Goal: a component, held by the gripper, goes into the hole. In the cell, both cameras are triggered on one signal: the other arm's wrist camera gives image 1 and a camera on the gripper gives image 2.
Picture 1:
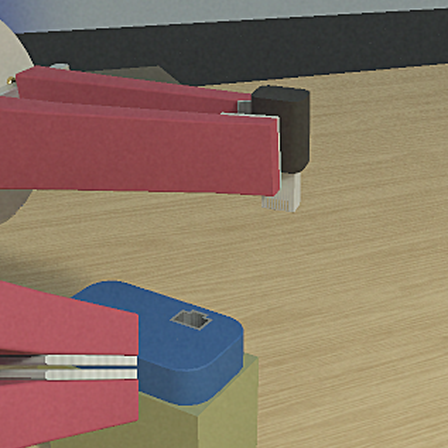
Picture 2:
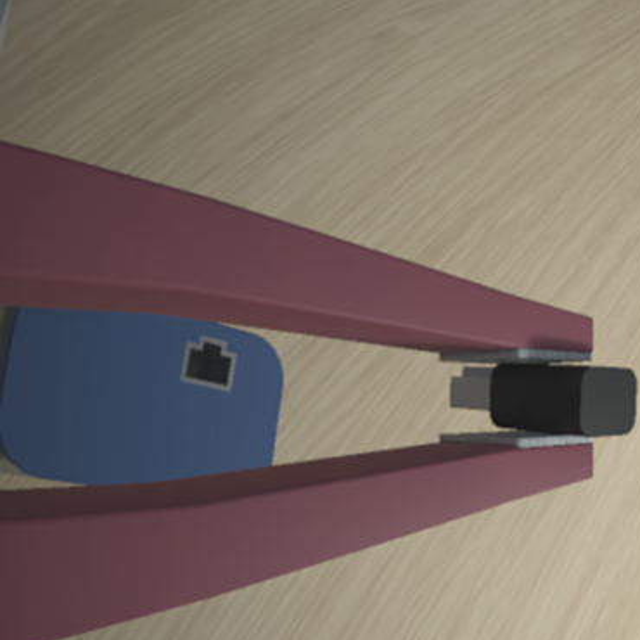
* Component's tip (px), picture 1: [280, 206]
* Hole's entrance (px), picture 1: [191, 319]
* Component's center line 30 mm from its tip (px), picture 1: [280, 119]
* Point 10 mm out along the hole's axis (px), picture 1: [190, 298]
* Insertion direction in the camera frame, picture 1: [-0.05, 0.82, 0.58]
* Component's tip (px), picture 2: [469, 391]
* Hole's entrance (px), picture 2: [208, 367]
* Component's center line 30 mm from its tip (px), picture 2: [574, 399]
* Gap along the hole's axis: 57.2 mm
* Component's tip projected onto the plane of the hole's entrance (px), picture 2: [329, 390]
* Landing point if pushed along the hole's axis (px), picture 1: [275, 346]
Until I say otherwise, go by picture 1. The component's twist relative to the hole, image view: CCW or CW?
CCW
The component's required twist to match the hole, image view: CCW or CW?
CW
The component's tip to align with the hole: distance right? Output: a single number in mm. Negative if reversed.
-32.6
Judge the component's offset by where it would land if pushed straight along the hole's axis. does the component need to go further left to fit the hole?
yes
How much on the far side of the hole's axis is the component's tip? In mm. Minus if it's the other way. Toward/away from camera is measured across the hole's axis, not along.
-18.3
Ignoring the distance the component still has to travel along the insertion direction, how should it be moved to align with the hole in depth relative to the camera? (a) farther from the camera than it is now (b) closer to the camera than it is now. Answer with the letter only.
a
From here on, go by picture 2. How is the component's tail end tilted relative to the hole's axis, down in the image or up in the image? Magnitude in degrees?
Down, 2 deg
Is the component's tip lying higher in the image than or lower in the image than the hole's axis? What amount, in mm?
Lower, 6.2 mm
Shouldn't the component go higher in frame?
Yes
